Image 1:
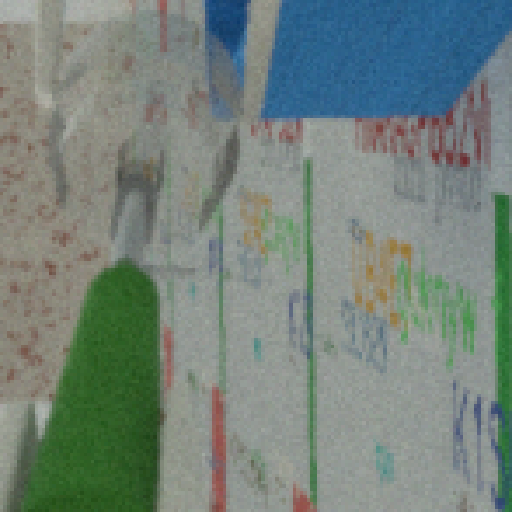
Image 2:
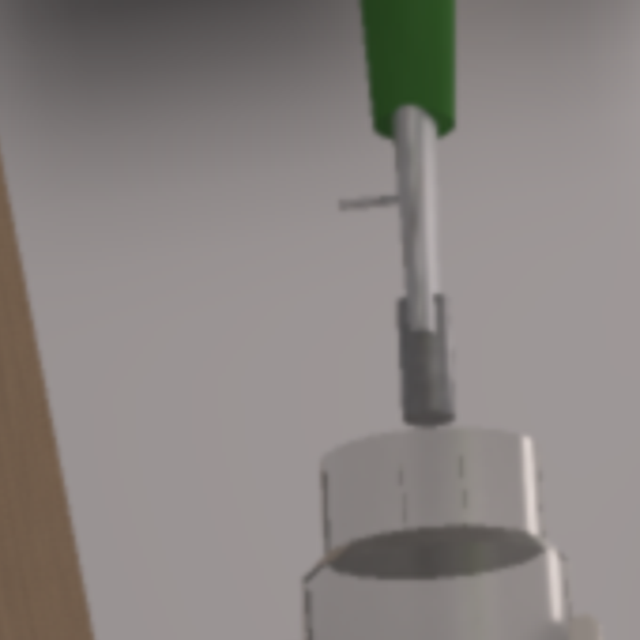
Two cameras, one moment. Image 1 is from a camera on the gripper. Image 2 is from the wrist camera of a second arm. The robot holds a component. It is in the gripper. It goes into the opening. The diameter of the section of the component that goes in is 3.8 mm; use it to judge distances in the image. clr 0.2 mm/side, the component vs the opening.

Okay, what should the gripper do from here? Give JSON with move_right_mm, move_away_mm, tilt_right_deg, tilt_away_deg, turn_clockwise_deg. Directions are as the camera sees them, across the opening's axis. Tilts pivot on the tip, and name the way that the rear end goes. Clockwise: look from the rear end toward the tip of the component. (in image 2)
{"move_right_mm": 0.0, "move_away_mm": 0.0, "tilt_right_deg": 0, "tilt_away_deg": 0, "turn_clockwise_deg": 0}
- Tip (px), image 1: (137, 192)
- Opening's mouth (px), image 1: (139, 180)
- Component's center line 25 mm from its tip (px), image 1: (121, 310)
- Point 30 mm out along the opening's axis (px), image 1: (119, 322)
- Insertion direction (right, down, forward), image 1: [-0.12, -0.34, 0.93]
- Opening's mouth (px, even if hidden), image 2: (431, 458)
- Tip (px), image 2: (429, 419)
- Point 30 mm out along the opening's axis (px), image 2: (411, 71)
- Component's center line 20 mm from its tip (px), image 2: (416, 160)
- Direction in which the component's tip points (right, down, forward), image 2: [0.11, 0.94, -0.32]
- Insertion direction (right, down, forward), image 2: [0.11, 0.94, -0.32]
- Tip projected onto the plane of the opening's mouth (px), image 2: (431, 458)
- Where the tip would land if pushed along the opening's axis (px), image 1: (139, 180)
